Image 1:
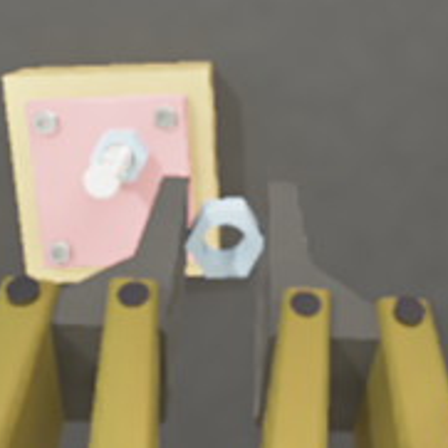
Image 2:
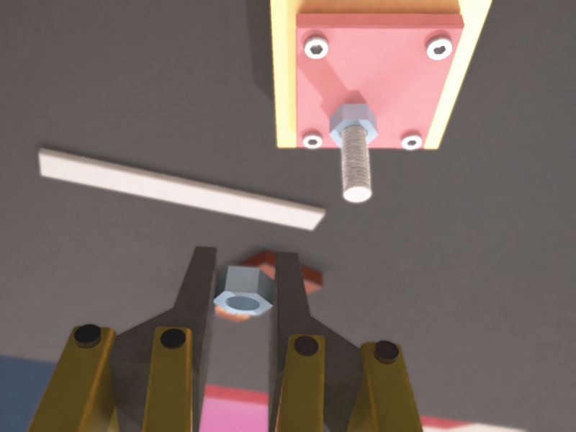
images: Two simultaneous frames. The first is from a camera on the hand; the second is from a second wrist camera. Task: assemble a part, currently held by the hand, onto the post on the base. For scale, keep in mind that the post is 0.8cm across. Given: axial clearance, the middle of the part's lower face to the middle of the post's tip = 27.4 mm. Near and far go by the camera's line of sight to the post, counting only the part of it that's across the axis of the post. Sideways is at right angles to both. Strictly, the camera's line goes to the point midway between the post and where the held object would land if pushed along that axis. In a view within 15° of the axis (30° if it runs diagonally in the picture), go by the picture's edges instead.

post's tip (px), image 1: (101, 182)
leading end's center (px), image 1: (224, 230)
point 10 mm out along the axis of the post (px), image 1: (91, 195)
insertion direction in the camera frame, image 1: [-0.06, -0.21, 0.98]
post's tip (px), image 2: (357, 194)
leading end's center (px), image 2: (246, 278)
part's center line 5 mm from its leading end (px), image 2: (243, 296)
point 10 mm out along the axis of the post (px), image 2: (359, 225)
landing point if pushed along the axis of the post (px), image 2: (252, 187)
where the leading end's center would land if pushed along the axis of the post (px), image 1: (227, 189)

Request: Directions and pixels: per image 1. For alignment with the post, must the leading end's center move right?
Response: no

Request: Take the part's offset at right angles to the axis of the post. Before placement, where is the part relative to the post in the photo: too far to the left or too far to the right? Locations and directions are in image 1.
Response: It's too far to the right.

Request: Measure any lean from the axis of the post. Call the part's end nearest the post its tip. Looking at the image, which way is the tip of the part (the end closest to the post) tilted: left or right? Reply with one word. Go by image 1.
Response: left

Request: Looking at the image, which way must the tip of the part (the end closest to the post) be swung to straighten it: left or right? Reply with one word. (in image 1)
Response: right
